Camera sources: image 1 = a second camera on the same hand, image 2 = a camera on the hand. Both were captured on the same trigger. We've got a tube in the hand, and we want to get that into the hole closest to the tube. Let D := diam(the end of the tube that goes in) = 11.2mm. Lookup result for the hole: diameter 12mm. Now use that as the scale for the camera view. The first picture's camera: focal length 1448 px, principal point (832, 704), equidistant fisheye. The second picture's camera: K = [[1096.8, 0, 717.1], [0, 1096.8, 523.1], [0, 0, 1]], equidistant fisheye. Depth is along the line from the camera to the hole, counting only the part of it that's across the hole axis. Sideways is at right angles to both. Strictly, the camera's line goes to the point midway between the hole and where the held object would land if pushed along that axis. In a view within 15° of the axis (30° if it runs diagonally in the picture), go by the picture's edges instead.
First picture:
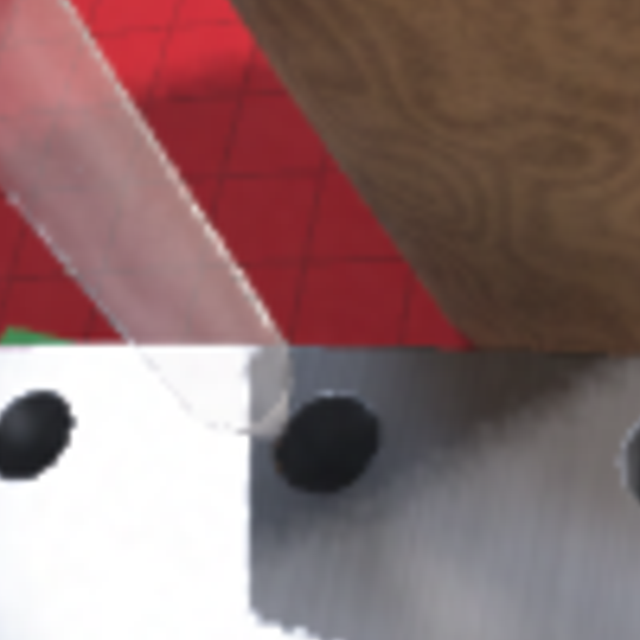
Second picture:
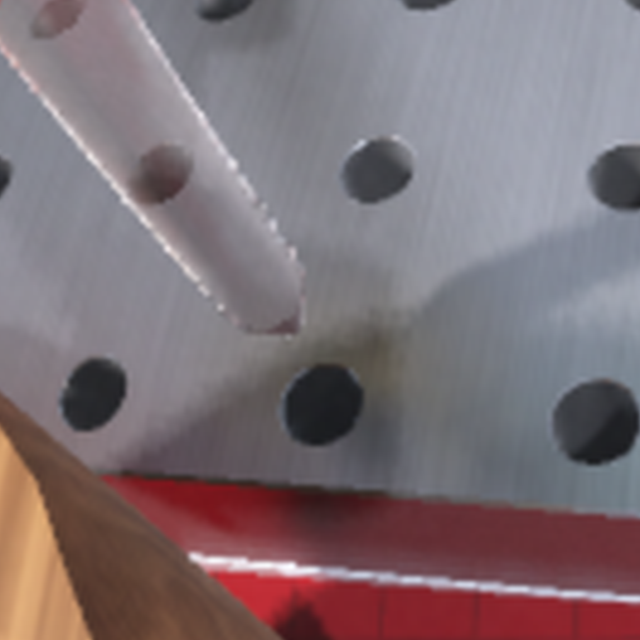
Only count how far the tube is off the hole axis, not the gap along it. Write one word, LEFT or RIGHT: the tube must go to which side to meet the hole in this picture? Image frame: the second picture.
LEFT

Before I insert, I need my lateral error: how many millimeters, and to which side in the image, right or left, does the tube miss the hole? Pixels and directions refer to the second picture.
4 mm, right

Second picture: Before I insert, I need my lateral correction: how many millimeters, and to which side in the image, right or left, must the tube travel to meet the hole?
4 mm, left

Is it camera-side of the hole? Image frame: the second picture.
No.

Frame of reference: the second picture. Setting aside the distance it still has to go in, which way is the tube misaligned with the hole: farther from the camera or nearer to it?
Farther
